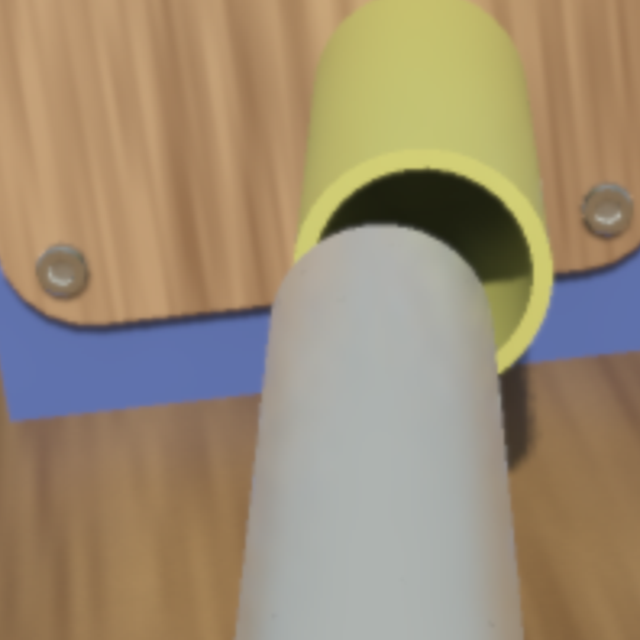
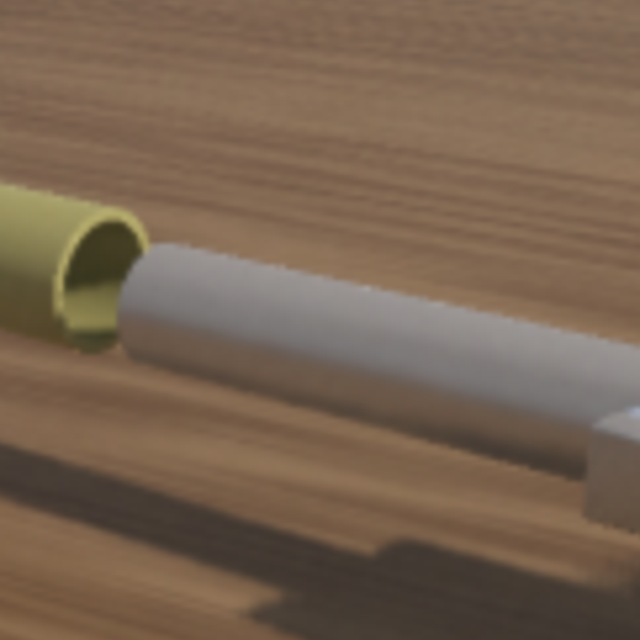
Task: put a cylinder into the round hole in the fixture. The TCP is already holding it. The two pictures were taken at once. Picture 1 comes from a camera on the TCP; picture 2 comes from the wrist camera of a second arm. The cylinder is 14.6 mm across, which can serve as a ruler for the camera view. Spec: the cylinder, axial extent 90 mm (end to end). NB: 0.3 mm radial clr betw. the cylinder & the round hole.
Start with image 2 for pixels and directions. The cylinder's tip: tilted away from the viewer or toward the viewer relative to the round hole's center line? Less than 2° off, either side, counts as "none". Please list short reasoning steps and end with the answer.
Tip at (157, 304)
50 mm back along its center line: (545, 399)
If it were straight, that would be at (543, 399)
The difference has a component of 1.5 px away from the viewer
At about 4.89 px/mm, that's 1.5 / 4.89 = 0.3 mm
Its back end leans asin(0.3 / 50) = 0° that way
So: none

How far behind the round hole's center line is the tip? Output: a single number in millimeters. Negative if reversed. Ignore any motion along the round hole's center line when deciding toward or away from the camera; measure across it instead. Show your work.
Image 2: tip at (157, 304), round hole at (103, 281)
Image 1: tip at (381, 333), round hole at (423, 275)
Let g be the gap along the axis, d the offset away from image 2's camera, and s the offset downward in image 2
s ≈ 1.1 mm
In image 2 it looks 6.6 mm out along the axis: 0.78 g + 0.62 d = 6.6
In image 1 it looks -2.8 mm across the axis (right is positive): 0.97 d - 0.25 s = -2.8
Solving: g = 10.5 mm, d = -2.6 mm
So: -2.6

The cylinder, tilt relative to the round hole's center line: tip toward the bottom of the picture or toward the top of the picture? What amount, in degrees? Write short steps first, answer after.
Tip at (157, 304)
50 mm back along its center line: (545, 399)
If it were straight, that would be at (543, 399)
The difference has a component of 0.7 px toward the top of the picture
At about 9.85 px/mm, that's 0.7 / 9.85 = 0.1 mm
Its back end leans asin(0.1 / 50) = 0° that way
So: 0°
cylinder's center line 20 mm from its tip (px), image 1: (381, 445)
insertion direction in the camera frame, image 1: [-0.05, -0.40, 0.91]
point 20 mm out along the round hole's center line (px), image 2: (238, 314)
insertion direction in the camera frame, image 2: [-0.67, -0.20, 0.71]
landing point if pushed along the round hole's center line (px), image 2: (88, 287)
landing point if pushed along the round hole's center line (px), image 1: (383, 282)

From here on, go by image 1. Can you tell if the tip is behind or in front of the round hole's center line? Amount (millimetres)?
0.5 mm behind

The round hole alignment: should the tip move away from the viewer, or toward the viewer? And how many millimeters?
0.5 mm toward

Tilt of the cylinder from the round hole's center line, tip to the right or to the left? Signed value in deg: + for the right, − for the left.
0
